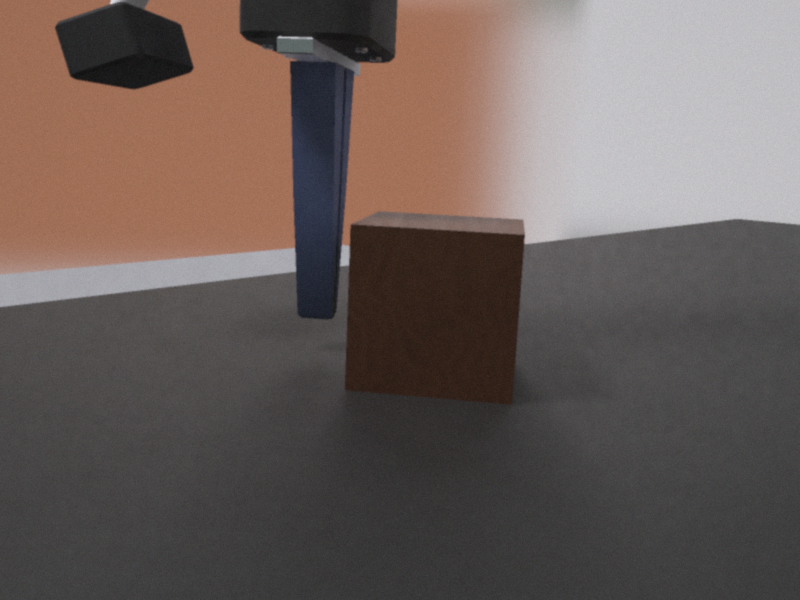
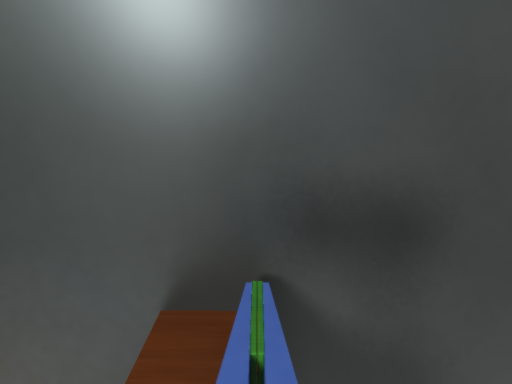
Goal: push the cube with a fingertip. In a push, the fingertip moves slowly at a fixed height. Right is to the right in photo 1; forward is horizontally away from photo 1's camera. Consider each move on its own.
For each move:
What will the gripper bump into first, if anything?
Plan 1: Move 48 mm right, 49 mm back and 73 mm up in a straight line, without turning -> The cube
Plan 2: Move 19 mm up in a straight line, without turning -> Nothing
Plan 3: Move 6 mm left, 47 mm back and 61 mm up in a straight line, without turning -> Nothing
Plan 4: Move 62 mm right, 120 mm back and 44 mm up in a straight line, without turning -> The cube
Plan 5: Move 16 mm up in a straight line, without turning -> Nothing
